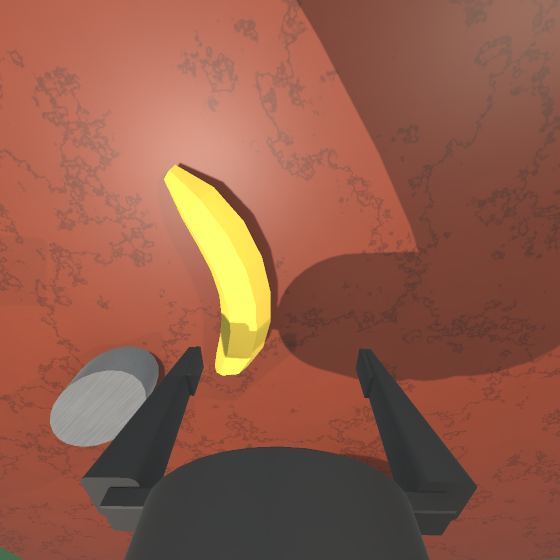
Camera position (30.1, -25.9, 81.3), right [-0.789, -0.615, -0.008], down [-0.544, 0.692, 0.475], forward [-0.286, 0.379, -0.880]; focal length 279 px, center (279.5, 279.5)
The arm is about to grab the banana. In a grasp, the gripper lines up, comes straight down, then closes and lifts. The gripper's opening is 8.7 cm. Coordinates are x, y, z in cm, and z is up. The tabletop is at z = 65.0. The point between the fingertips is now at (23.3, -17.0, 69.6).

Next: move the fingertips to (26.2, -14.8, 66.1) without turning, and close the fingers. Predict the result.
It's held firmly, and lifts cleanly.

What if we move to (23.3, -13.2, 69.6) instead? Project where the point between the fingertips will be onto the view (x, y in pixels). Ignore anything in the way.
(242, 393)

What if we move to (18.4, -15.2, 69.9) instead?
(323, 413)

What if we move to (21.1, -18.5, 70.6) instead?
(330, 372)

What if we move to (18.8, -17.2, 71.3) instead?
(346, 415)

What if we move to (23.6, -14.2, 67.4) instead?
(250, 355)

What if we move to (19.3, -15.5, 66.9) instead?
(312, 368)
